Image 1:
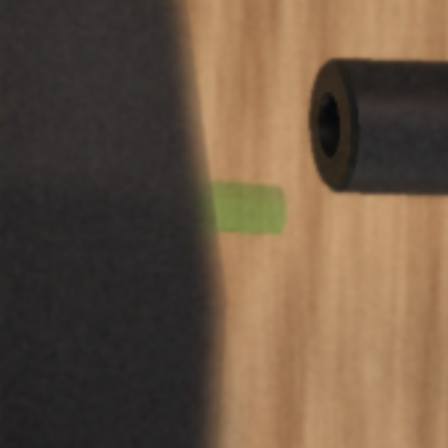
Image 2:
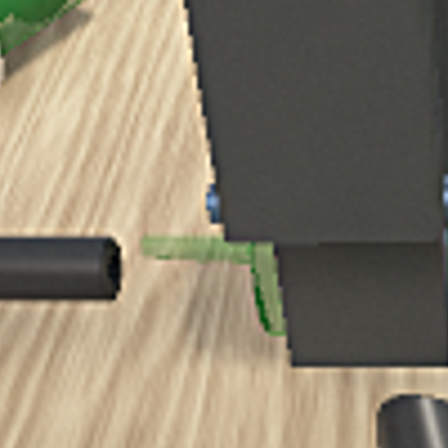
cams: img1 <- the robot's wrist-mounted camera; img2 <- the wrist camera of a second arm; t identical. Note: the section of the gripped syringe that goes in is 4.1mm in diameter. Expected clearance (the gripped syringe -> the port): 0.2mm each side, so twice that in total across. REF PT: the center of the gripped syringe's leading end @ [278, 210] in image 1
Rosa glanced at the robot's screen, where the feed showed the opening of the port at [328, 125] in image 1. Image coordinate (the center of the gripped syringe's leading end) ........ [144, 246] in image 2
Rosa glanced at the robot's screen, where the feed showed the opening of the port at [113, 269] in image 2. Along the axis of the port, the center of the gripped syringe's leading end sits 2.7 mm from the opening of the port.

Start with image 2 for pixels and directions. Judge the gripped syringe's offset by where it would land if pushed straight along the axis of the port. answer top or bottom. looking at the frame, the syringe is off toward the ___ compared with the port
top
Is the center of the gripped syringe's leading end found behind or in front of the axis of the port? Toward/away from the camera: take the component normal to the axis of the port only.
Behind
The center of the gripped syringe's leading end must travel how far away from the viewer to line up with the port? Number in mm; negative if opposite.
-5.7
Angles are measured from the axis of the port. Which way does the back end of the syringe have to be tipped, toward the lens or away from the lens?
Away from the lens
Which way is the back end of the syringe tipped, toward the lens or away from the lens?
Toward the lens
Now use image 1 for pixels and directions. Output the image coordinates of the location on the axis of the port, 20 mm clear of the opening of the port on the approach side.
[38, 117]
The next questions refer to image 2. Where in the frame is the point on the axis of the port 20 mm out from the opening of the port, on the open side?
[255, 270]
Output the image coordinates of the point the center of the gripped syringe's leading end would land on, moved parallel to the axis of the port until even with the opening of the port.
[126, 246]
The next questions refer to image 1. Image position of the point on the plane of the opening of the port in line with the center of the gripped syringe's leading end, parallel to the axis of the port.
[318, 211]
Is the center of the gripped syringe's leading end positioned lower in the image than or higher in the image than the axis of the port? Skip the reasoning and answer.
Lower
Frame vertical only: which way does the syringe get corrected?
Toward the top
